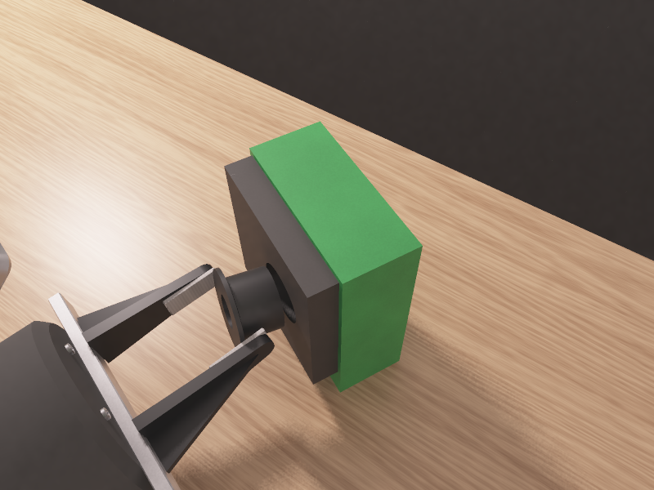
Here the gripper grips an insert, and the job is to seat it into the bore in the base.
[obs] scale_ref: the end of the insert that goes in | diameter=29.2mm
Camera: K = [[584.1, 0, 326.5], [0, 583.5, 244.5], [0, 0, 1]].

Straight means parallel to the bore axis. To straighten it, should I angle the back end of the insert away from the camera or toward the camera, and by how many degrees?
Away from the camera, 1.6 degrees
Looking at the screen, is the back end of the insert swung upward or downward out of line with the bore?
upward
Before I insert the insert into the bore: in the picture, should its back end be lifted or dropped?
Dropped
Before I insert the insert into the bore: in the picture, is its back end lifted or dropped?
Lifted
